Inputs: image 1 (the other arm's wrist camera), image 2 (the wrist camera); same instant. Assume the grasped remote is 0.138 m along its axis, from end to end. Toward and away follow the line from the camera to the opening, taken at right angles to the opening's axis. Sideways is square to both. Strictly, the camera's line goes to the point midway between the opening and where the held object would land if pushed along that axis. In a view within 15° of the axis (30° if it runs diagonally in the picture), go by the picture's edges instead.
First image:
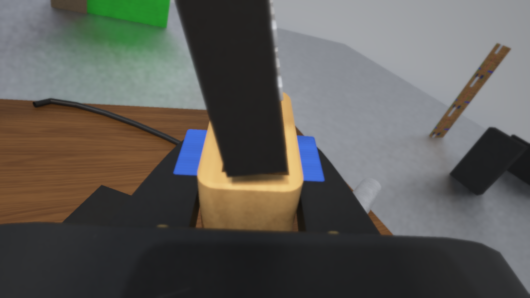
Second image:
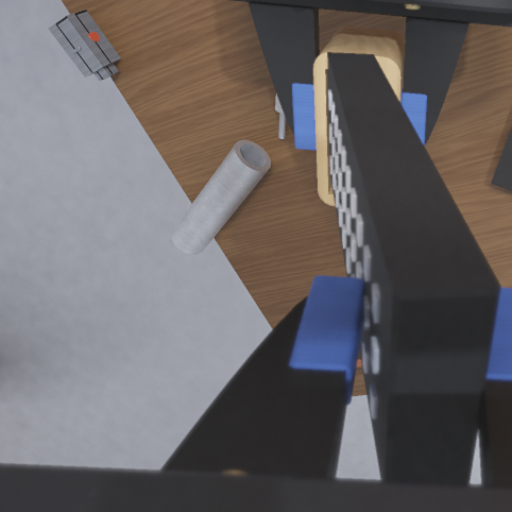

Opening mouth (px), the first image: x=256, y=126
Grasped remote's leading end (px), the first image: x=258, y=127
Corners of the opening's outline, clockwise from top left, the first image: x=233, y=92, x=280, y=95, x=289, y=175, x=221, y=172
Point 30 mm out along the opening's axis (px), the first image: x=263, y=31
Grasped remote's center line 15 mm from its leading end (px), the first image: x=249, y=80
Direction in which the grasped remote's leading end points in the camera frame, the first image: [0.13, 0.77, 0.63]
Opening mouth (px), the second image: x=353, y=137
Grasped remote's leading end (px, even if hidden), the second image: x=350, y=117
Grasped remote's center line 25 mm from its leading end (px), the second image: x=358, y=142
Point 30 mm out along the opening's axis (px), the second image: x=341, y=170
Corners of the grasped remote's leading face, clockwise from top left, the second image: x=330, y=54, x=370, y=56, x=369, y=172, x=332, y=172
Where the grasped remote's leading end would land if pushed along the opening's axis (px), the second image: x=352, y=111
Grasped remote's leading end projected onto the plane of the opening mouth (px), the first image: x=256, y=143
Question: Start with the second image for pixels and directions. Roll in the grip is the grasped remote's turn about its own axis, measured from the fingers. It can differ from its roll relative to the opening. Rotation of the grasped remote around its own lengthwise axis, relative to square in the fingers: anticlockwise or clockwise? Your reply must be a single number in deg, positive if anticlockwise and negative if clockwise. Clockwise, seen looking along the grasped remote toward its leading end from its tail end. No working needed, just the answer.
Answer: 0
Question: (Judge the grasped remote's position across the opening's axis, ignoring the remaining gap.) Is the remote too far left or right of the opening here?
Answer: left
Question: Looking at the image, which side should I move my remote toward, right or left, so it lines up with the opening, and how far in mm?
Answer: Right, 3.0 mm
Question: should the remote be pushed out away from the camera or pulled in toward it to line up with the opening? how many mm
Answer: pushed out away from the camera, 8.2 mm
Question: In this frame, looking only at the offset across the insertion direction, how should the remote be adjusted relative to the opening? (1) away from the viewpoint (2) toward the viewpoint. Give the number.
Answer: 1
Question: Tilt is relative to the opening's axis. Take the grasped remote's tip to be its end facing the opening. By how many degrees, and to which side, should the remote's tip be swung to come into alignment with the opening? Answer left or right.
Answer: 11 degrees, right
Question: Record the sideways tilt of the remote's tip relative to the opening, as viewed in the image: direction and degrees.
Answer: Left, 11°
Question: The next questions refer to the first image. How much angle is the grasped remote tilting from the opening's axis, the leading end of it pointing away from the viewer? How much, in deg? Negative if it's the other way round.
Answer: 1
